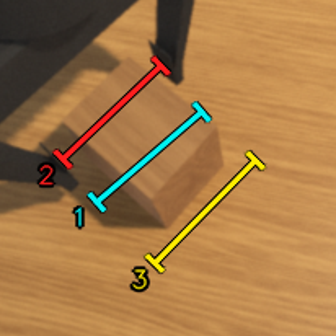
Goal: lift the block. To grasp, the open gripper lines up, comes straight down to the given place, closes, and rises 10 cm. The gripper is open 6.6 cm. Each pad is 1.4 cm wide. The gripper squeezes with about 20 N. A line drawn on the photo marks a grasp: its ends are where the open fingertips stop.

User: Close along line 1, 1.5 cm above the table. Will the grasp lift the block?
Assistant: Yes.
